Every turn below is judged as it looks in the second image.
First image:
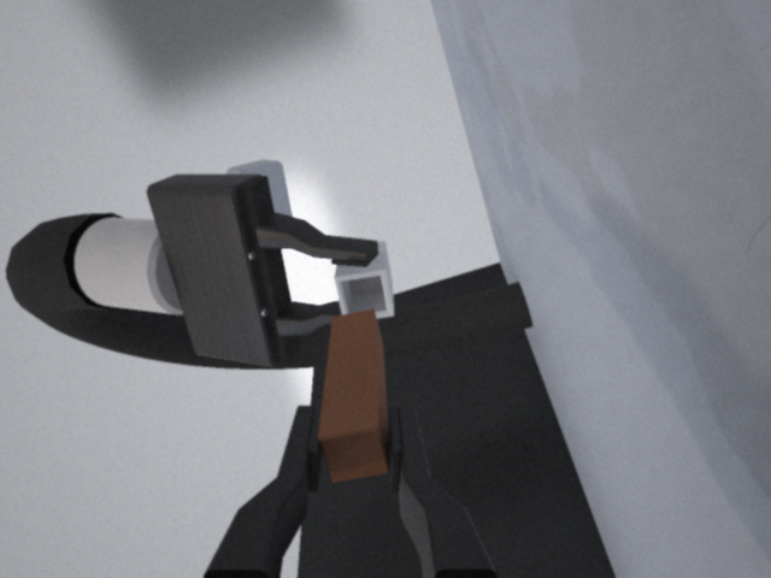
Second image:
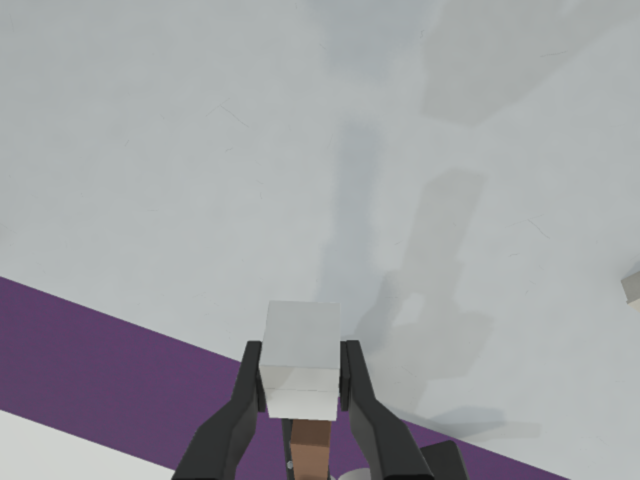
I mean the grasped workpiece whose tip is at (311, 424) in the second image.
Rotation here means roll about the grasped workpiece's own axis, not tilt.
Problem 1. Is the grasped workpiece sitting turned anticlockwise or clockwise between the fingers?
Clockwise
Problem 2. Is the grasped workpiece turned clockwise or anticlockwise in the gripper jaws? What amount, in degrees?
Clockwise, 14°
